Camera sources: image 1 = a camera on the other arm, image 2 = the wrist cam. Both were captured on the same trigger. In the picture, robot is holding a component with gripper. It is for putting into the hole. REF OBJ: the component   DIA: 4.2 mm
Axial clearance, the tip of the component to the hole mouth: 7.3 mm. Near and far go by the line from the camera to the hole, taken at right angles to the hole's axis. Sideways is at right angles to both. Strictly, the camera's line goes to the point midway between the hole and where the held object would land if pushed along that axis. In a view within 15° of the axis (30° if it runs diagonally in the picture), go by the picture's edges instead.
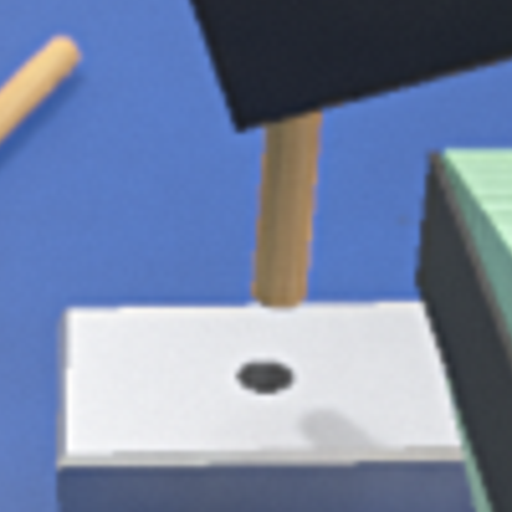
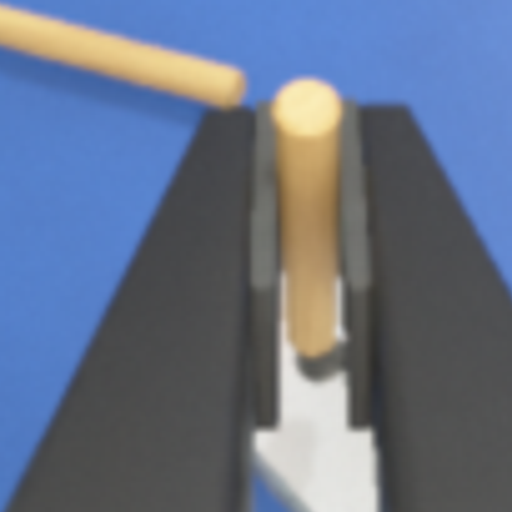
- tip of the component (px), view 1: (278, 301)
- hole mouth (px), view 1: (265, 376)
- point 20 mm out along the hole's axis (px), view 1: (270, 159)
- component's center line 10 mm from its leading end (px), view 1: (288, 181)
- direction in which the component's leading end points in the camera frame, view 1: [-0.04, 0.93, 0.37]
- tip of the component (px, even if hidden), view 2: (311, 334)
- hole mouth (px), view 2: (320, 358)
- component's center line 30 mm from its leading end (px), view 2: (307, 141)
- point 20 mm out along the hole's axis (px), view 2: (274, 264)
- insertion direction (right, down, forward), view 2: [0.19, 0.45, 0.87]
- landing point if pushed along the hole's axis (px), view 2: (326, 365)
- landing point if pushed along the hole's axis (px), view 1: (276, 376)

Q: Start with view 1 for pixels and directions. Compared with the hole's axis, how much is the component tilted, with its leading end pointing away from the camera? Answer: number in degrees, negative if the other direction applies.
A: -10

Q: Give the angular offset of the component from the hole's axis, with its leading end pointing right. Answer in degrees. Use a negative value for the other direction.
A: -3

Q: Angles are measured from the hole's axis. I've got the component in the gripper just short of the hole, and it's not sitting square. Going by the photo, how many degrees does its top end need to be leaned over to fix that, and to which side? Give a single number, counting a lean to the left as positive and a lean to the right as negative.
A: 3°

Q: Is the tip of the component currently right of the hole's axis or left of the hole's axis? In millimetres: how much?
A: right, 1 mm

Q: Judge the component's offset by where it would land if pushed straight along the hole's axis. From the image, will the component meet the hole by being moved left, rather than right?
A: Yes
